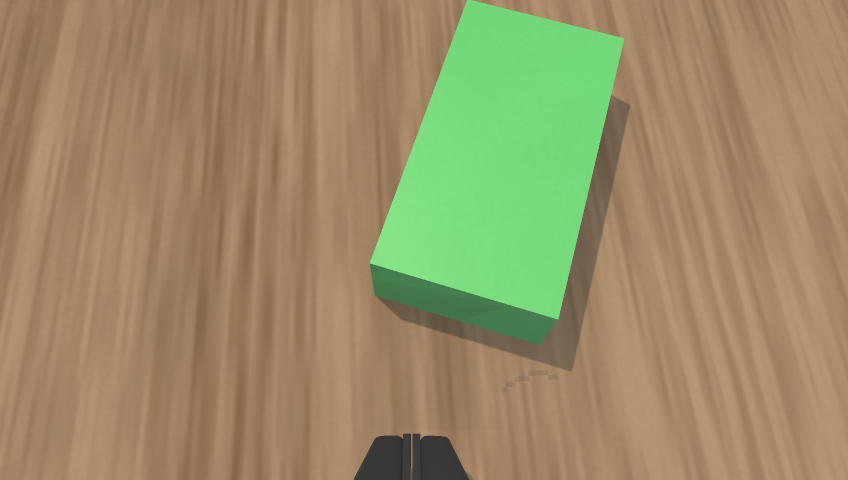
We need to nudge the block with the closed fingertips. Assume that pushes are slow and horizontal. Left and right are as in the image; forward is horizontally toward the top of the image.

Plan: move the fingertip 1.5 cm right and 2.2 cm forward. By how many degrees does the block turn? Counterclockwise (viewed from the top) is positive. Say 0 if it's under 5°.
11

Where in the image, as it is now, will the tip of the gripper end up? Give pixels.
[526, 274]
